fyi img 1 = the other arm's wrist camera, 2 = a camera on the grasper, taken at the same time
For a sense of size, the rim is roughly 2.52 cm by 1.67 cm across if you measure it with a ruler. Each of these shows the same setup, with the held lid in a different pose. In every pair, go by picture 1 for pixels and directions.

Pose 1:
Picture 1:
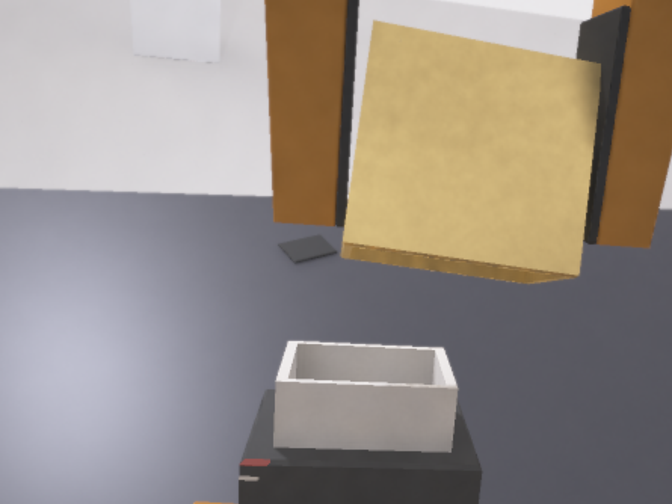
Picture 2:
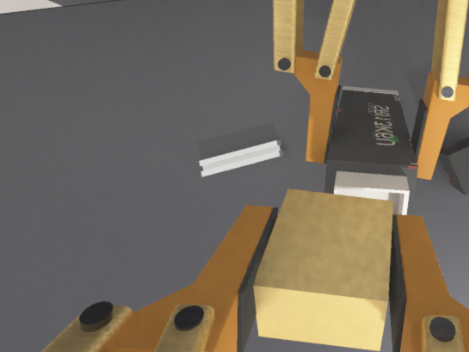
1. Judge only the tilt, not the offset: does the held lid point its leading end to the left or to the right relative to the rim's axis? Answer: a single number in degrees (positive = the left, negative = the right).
3
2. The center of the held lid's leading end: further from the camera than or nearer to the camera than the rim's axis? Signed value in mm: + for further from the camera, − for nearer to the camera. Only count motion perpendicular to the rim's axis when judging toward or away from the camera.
-6.9
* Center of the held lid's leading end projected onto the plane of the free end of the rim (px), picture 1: (437, 386)

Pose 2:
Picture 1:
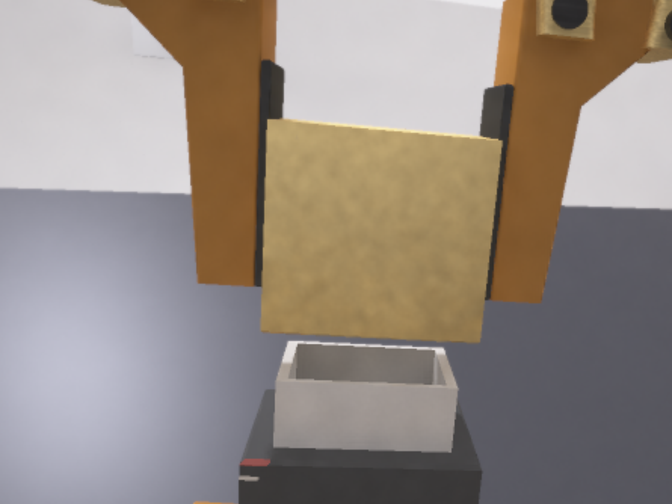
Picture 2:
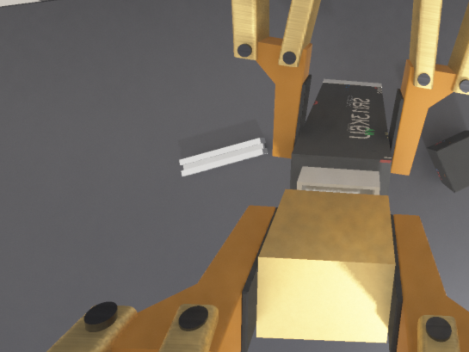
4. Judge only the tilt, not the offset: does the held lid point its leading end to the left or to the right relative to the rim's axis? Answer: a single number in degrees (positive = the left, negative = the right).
0
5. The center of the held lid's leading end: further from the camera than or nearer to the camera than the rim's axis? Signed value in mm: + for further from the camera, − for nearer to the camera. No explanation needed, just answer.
0.0
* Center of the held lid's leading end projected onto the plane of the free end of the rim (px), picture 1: (367, 363)

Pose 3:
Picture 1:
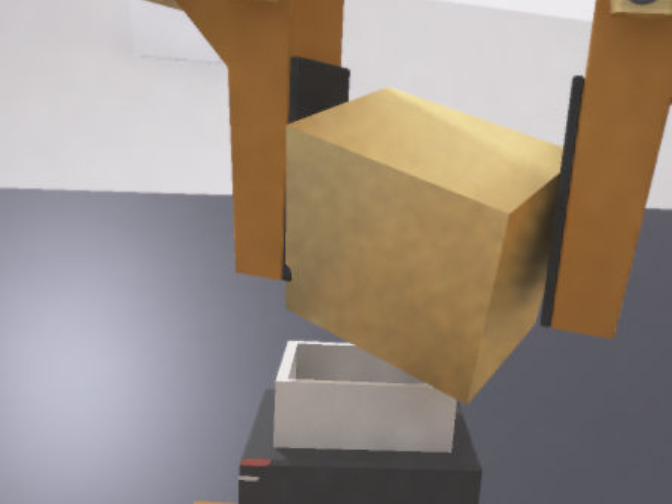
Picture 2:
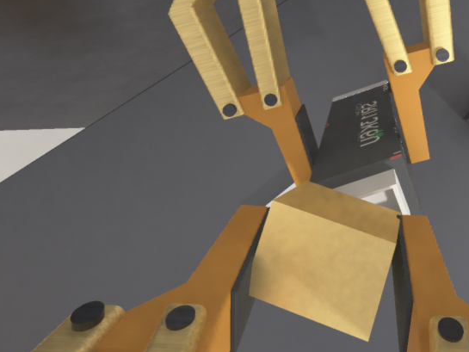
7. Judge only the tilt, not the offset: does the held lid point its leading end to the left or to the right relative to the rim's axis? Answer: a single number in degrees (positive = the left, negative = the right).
2
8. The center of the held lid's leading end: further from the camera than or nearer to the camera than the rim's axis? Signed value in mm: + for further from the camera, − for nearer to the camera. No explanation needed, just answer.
-4.0
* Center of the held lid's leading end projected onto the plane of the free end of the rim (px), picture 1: (408, 375)

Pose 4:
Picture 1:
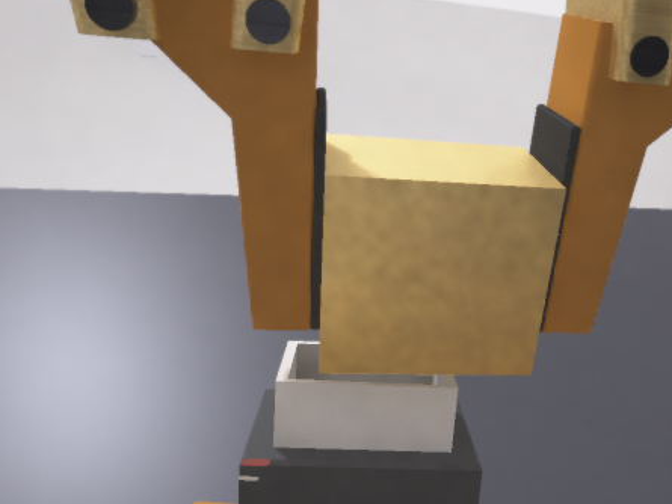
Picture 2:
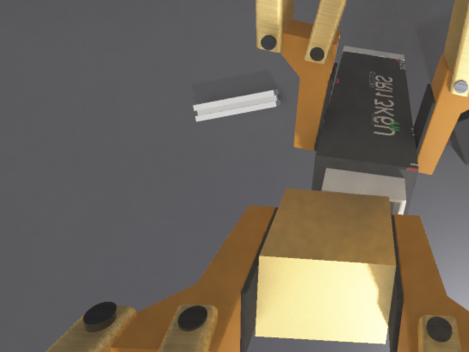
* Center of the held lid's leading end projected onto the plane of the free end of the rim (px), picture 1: (416, 366)

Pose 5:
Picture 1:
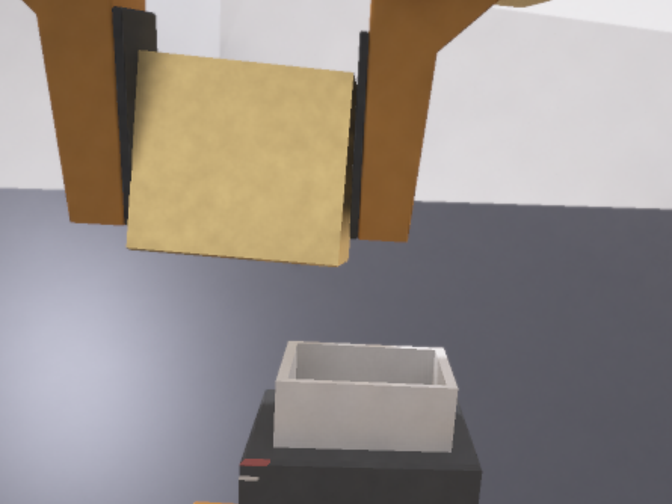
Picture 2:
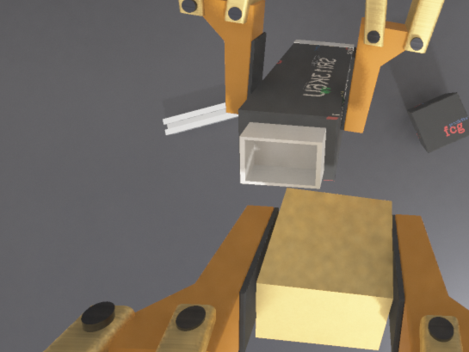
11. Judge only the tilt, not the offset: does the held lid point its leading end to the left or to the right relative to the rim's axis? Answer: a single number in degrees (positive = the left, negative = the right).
2
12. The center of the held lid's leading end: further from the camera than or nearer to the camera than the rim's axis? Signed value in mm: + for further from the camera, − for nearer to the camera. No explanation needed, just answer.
9.8
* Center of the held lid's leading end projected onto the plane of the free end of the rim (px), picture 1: (247, 338)
